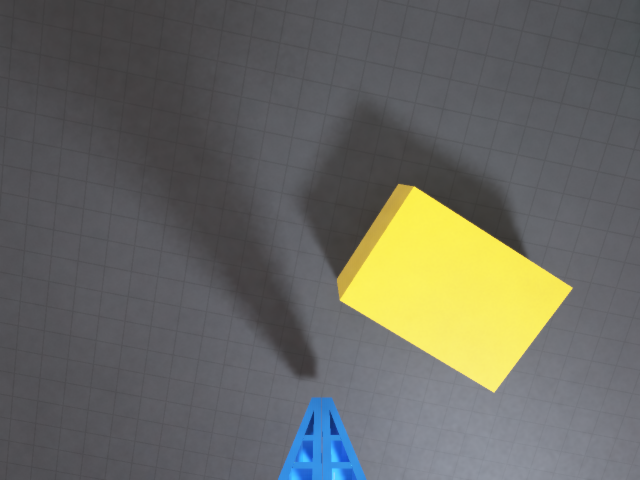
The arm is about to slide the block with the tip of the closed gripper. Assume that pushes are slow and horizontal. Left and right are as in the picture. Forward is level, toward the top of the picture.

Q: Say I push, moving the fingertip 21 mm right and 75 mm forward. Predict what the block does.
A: It slides, and turns clockwise by about 45° (seen from above).
